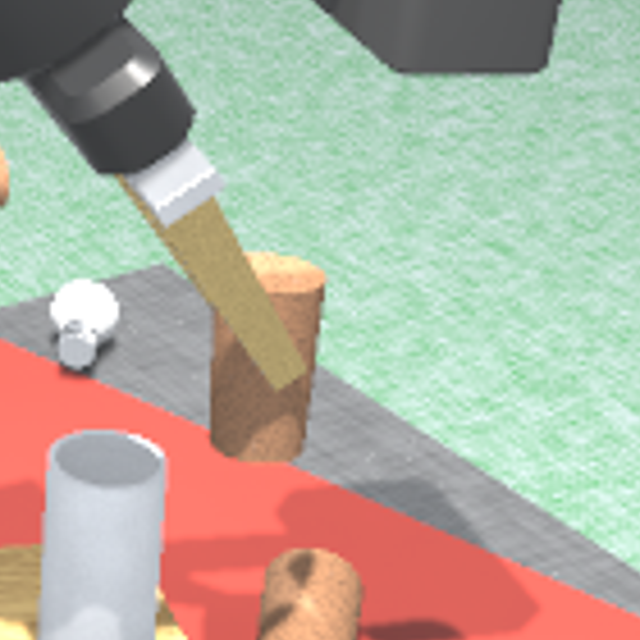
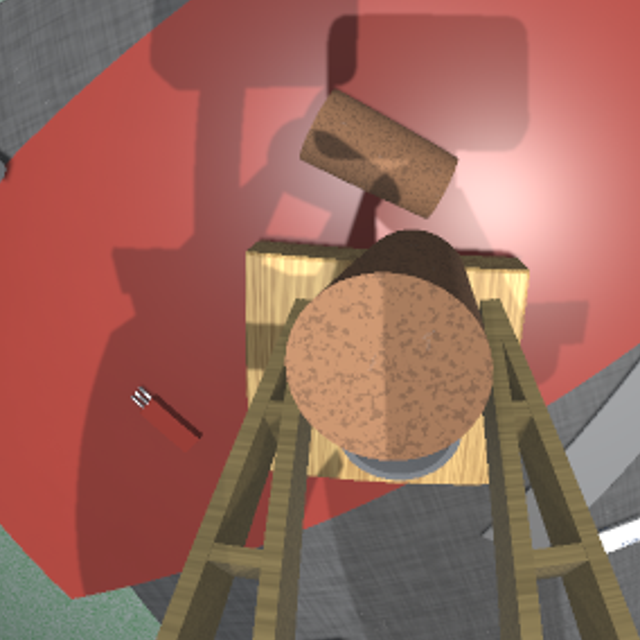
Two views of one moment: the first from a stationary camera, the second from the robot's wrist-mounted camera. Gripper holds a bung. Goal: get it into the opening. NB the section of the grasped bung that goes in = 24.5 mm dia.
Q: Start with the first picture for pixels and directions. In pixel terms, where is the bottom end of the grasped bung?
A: (255, 444)
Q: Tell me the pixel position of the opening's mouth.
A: (107, 459)
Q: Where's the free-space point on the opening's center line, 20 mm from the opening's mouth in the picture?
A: (112, 388)
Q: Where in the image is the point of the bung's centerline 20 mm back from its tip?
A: (262, 369)
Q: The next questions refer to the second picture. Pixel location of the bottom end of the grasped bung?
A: (412, 283)
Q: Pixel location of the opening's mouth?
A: (399, 432)
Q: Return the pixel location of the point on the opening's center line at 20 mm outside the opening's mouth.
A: (400, 485)
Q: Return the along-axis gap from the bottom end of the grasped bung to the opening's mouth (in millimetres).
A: 1.3
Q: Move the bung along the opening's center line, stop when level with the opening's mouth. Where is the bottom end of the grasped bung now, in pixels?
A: (412, 281)
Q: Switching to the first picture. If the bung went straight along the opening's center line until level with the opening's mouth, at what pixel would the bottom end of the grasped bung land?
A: (255, 449)
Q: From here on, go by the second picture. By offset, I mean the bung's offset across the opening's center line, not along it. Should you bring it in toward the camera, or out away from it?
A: Out away from it
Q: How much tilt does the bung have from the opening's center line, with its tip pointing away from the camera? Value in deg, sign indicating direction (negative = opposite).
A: +2
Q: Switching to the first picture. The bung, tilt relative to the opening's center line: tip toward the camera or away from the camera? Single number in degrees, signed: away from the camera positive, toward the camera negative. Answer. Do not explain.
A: -6
